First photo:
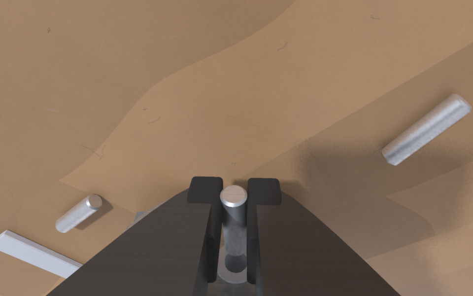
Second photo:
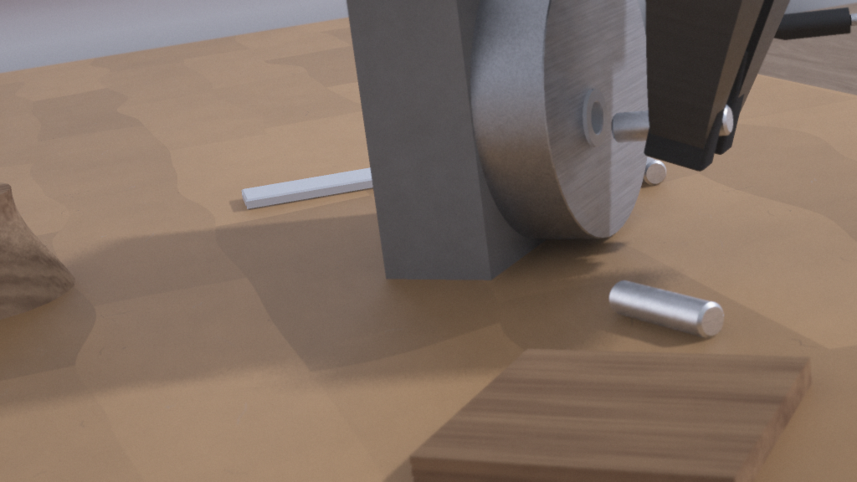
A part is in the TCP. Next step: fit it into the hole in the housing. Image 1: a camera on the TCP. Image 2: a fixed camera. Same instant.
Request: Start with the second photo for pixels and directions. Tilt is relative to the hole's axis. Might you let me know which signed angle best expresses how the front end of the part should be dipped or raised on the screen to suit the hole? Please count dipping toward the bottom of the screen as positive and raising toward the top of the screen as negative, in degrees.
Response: -2°
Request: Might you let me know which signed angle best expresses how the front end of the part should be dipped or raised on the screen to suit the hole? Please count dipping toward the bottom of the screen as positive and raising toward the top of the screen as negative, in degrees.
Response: -2°
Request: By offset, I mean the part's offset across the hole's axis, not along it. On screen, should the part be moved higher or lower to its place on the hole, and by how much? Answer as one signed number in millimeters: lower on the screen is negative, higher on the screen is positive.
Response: +2.8 mm
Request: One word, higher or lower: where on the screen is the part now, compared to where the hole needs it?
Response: lower
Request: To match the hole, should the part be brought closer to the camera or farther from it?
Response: Closer
